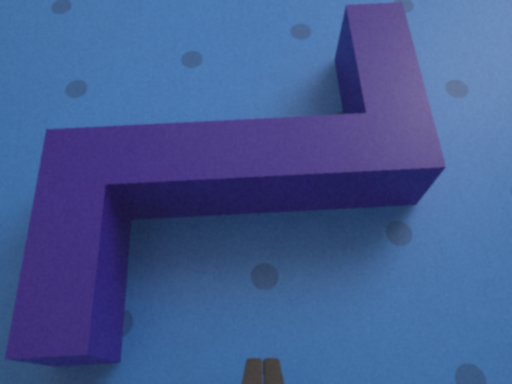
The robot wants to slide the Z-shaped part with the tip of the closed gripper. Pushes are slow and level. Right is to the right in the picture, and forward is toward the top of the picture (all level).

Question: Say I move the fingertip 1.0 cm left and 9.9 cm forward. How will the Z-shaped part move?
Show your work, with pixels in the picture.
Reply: The push goes from [262, 382] to [233, 86].
In the picture, it goes mostly up.
The center of mass is at [242, 169]. Projected to the push's height, it's at [241, 154].
The push's line passes through the center of mass.
Pushing up, through the center of mass, slides it with almost no turn.
Answer: It slides along with almost no turn.
